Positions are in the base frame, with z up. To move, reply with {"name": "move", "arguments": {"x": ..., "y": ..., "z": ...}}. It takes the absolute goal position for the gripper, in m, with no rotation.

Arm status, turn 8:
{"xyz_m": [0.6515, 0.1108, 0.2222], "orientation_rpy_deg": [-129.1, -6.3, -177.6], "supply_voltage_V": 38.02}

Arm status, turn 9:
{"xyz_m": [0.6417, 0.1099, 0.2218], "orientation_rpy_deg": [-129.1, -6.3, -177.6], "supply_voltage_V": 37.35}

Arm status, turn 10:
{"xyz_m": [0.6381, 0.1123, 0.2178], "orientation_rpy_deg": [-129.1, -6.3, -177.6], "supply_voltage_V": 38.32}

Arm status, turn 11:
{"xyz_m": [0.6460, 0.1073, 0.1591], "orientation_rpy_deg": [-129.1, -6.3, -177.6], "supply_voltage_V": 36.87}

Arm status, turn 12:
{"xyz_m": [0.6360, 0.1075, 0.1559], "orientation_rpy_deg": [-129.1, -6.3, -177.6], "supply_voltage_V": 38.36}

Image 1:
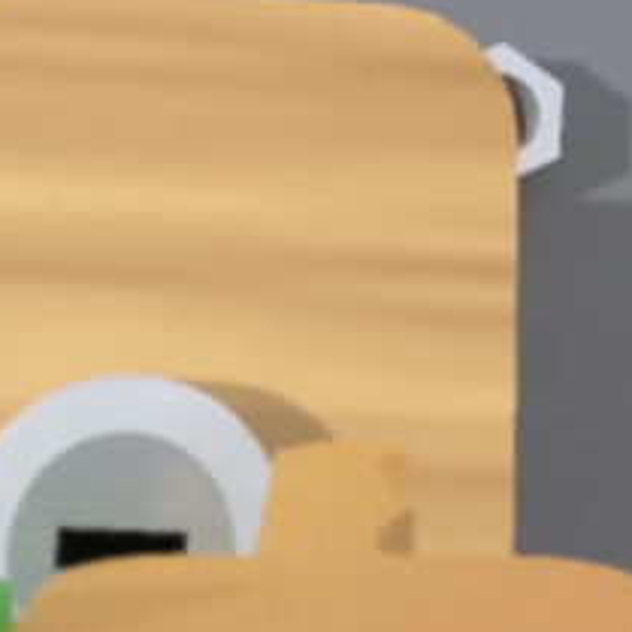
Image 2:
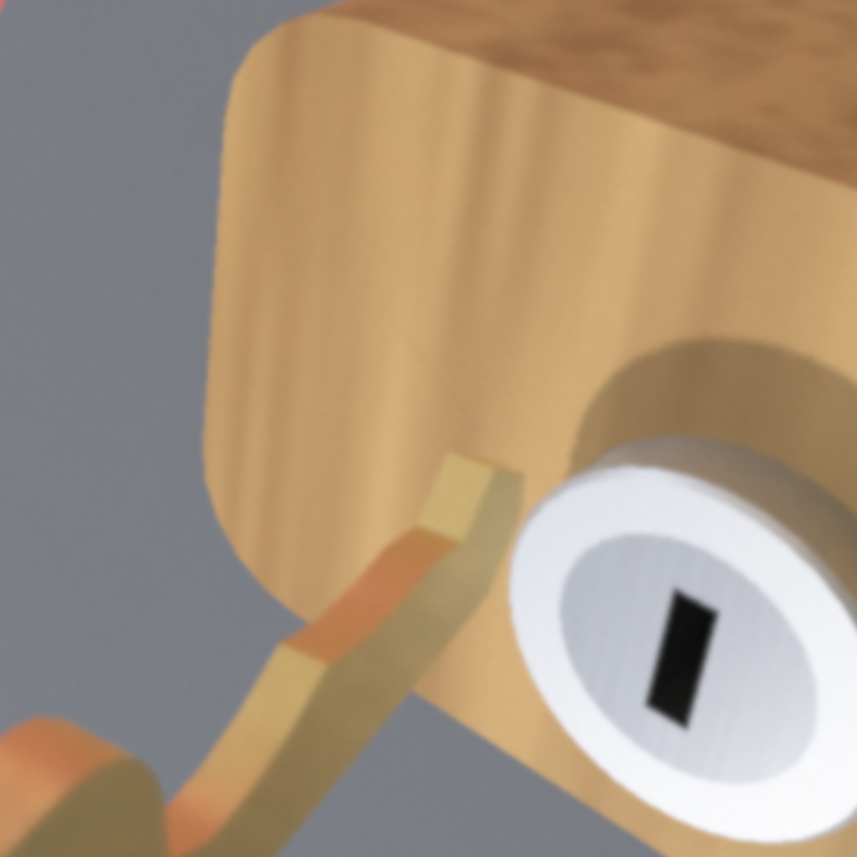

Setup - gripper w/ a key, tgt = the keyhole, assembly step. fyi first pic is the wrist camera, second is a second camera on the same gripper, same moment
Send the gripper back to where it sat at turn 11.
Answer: {"name": "move", "arguments": {"x": 0.6460, "y": 0.1073, "z": 0.1591}}

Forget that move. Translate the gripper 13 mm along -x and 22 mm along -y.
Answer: {"name": "move", "arguments": {"x": 0.6230, "y": 0.0855, "z": 0.1559}}
